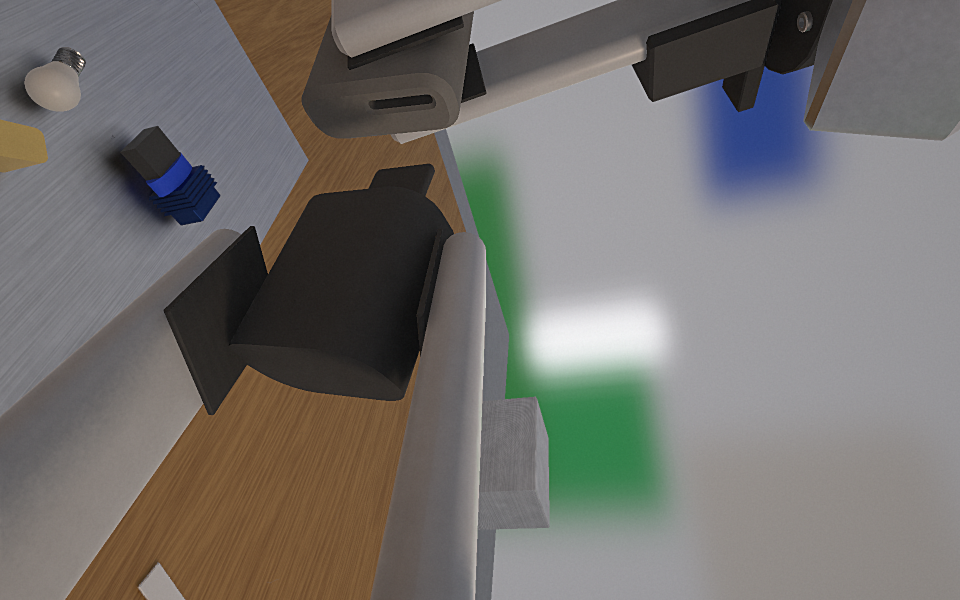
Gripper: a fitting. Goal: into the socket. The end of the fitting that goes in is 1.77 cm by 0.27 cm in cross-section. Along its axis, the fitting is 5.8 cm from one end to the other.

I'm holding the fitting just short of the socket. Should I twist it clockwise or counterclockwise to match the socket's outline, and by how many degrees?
Clockwise, 9.7 degrees.
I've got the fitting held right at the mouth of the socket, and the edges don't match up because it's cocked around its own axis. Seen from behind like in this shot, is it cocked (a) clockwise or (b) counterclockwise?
b
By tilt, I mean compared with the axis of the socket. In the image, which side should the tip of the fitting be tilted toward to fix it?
Left
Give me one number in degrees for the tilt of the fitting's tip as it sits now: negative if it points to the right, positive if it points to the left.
-9.4°
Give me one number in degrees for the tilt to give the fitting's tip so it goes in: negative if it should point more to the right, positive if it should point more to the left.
+9.4°
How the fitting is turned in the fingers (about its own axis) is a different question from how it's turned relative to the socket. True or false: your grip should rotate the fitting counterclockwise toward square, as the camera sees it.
False
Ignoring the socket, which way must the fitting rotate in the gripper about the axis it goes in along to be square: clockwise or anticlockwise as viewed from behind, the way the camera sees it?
clockwise
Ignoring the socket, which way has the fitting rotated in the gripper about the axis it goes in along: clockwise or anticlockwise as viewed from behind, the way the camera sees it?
anticlockwise
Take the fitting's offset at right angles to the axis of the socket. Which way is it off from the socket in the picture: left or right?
Right
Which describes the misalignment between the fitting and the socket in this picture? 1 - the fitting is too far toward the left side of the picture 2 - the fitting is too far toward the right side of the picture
2
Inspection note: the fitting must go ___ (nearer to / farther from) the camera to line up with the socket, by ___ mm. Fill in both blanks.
Nearer to, 4.6 mm
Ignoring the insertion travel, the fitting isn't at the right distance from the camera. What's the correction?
Bring it closer to the camera.
